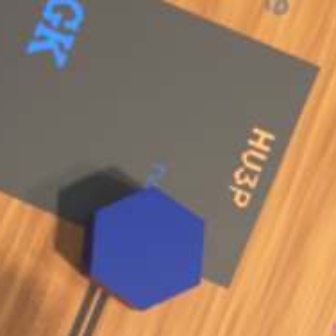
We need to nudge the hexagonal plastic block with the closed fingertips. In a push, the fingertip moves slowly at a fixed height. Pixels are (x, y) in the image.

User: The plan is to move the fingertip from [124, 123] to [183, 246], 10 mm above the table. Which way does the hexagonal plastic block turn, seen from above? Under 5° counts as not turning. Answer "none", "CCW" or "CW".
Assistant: CW

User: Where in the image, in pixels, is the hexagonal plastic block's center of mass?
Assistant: [141, 249]

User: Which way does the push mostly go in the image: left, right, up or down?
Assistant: down
